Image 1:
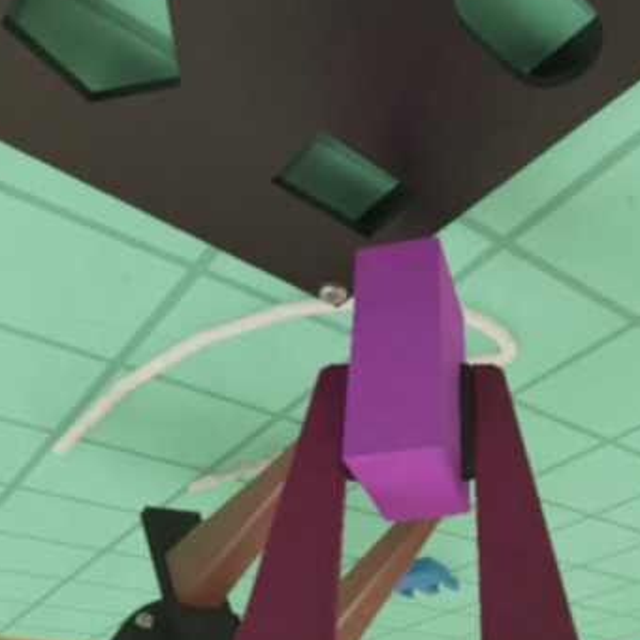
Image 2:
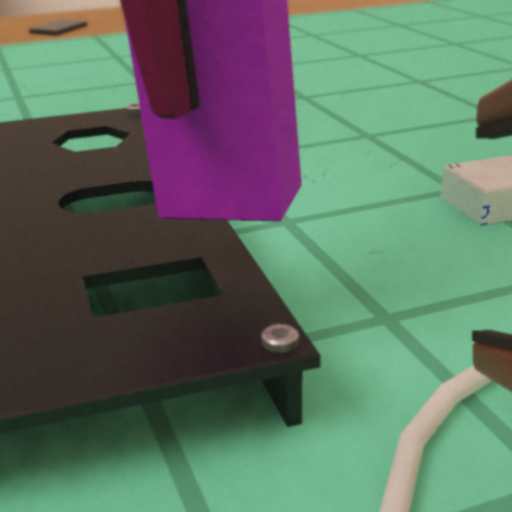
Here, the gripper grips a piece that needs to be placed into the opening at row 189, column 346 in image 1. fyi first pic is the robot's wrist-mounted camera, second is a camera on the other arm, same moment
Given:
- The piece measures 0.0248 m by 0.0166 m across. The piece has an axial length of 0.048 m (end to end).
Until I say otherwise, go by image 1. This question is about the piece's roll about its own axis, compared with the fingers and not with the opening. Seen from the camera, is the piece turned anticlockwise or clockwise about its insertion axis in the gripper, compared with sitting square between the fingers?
Anticlockwise

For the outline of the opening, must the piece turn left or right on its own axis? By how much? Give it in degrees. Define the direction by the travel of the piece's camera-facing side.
33 deg left

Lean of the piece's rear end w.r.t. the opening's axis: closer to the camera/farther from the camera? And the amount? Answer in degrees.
4 deg closer

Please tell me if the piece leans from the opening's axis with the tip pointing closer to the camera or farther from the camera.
farther

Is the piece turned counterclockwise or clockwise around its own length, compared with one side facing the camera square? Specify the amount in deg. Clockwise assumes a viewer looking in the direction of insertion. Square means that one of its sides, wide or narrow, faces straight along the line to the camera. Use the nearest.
15 deg counterclockwise

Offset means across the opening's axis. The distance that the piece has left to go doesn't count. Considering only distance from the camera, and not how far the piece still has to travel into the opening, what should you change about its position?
Move it closer to the camera

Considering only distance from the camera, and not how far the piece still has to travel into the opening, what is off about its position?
It is too far from the camera

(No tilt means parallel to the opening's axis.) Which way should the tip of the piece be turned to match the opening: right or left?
Left

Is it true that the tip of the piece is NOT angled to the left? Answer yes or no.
yes
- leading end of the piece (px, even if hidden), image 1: x=413, y=283
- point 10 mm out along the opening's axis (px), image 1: x=345, y=226
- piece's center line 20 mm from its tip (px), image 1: x=412, y=359
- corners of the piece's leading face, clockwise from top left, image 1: x=361, y=249, x=436, y=236, x=460, y=313, x=393, y=323
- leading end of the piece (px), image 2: x=232, y=204
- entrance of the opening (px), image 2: x=150, y=285
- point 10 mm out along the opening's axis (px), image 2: x=146, y=240
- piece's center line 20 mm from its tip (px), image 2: x=220, y=105
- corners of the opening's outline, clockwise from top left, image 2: x=82, y=276, x=201, y=256, x=222, y=294, x=92, y=317
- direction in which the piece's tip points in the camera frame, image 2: [0.11, 0.88, 0.46]
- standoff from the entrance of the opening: 15 mm
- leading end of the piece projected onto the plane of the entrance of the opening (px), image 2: x=234, y=270
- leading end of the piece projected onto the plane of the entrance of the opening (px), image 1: x=412, y=228
